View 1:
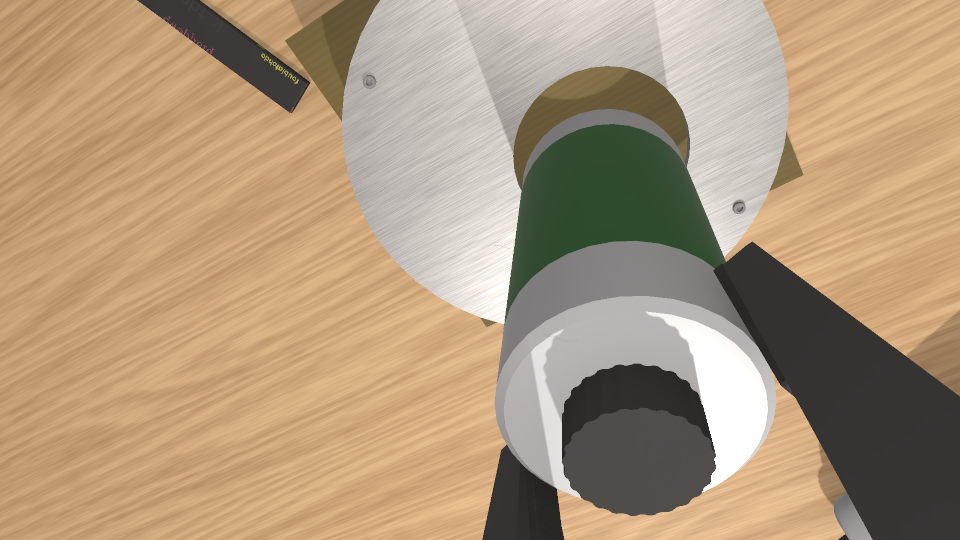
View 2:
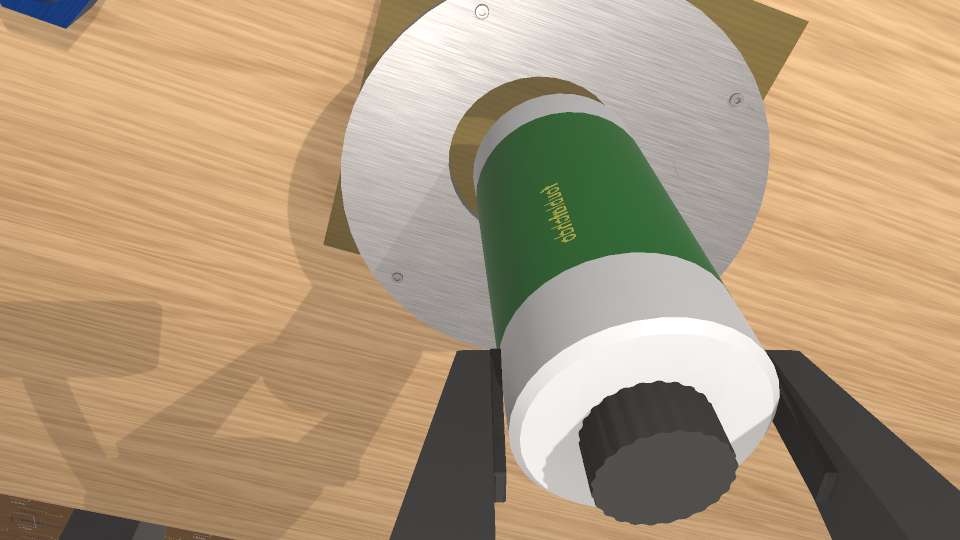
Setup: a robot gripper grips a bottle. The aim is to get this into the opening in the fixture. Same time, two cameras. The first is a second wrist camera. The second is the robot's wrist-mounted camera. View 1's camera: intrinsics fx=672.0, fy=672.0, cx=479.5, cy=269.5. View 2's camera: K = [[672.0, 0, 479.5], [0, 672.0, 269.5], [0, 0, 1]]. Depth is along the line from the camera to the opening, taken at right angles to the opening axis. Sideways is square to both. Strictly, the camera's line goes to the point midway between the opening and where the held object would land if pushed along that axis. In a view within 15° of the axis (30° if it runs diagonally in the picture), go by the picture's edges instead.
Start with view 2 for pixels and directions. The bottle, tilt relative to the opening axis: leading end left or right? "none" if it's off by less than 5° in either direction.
none

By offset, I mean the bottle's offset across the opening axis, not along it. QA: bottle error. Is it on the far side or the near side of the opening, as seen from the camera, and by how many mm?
Near side, 2.4 mm

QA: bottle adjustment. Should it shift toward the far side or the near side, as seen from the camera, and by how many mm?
Far side, 2.4 mm

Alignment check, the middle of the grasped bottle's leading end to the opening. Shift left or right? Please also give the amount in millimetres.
5.5 mm left

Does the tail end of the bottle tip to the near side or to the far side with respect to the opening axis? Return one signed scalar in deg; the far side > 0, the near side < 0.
2.6
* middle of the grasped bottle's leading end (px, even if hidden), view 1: (602, 185)
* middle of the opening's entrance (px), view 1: (600, 155)
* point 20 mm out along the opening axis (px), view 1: (608, 175)
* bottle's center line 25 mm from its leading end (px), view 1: (606, 218)
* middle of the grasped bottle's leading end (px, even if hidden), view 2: (553, 169)
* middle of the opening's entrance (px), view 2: (535, 162)
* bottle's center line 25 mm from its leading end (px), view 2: (566, 207)
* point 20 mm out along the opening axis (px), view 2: (540, 188)
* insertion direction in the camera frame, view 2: [0.00, -0.55, 0.83]
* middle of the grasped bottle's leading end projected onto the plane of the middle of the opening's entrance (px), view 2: (550, 153)
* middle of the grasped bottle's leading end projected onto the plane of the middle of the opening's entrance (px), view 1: (598, 171)

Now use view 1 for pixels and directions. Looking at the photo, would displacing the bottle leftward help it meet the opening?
No

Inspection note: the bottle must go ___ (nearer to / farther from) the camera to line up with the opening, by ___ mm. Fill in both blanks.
Nearer to, 5.4 mm

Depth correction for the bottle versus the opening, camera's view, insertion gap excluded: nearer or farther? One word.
nearer
